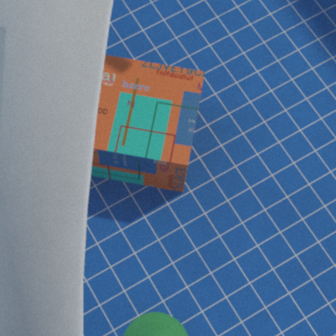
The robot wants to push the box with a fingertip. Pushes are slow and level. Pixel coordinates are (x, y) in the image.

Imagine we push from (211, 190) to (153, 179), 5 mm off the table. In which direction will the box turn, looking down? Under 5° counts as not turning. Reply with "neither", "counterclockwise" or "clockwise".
clockwise

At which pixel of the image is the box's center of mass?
(140, 124)

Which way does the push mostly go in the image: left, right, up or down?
left
